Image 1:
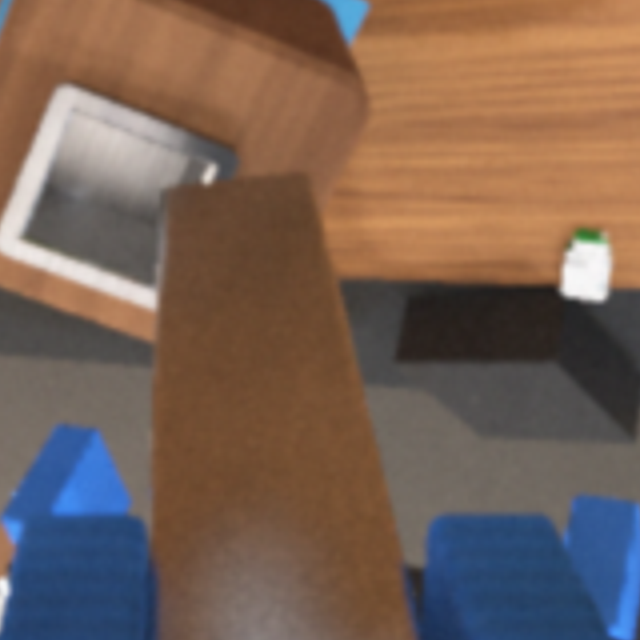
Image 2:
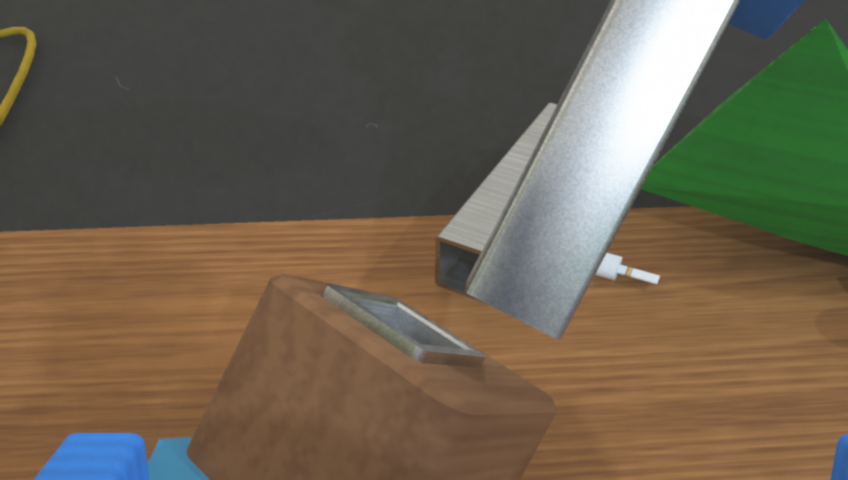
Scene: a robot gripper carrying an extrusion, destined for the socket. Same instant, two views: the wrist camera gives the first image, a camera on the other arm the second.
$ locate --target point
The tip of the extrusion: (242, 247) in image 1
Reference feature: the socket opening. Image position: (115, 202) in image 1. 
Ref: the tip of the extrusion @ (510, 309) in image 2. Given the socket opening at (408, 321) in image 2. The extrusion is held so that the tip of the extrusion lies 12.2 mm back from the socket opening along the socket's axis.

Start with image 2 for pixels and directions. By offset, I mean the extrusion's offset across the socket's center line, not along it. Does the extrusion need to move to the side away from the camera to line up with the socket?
Yes

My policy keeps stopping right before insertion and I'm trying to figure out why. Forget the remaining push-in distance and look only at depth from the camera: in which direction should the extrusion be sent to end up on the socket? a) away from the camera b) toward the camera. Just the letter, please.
a

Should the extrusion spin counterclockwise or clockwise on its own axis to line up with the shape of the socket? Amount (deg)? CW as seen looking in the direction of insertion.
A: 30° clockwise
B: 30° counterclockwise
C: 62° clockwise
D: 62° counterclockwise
A

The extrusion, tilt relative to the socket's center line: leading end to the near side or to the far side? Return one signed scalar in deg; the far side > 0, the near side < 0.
0
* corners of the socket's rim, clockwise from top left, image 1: (73, 113), (211, 167), (154, 287), (22, 237)
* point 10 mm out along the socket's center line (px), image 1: (112, 233)
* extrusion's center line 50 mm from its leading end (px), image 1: (265, 477)
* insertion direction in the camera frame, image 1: [0.00, -0.41, 0.91]
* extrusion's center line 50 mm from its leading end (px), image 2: (629, 81)
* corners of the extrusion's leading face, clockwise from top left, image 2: (466, 280), (551, 323), (561, 341), (465, 292)
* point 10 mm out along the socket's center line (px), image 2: (430, 277)
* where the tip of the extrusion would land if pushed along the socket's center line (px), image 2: (482, 362)
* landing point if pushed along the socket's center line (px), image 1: (238, 209)

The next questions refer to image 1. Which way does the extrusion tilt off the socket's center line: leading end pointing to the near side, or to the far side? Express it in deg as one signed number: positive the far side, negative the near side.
0

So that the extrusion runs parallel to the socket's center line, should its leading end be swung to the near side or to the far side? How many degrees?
0°
